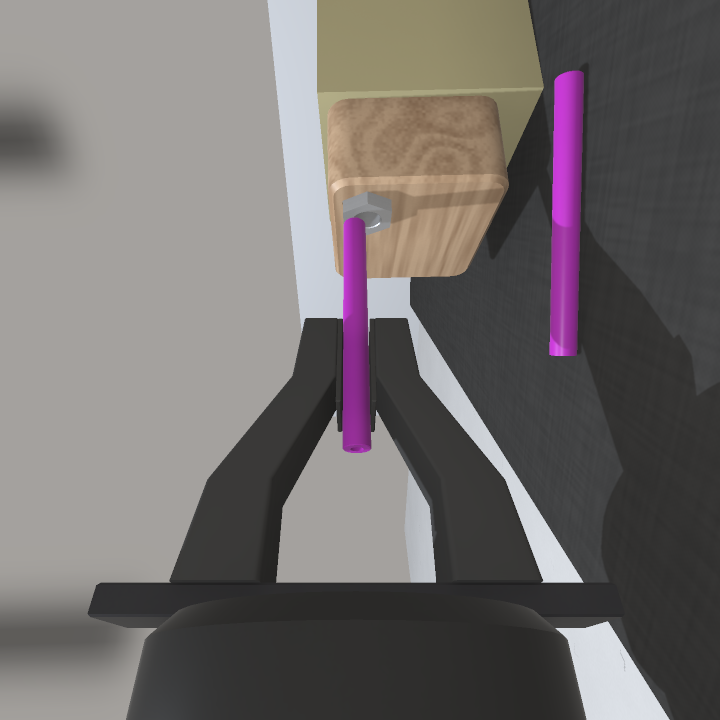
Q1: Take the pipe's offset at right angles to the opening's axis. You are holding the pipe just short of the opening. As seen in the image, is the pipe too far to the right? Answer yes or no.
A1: No
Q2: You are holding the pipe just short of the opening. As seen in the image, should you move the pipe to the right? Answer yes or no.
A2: Yes
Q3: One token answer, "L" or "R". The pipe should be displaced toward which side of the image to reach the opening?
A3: R
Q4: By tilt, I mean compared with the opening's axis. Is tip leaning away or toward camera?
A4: away
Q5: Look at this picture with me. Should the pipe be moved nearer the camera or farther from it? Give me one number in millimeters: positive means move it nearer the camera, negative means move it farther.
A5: -1.9 mm
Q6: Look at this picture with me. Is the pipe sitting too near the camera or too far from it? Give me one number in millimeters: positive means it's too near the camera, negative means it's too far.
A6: +1.9 mm
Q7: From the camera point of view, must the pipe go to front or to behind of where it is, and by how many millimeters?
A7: To behind, 1.9 mm
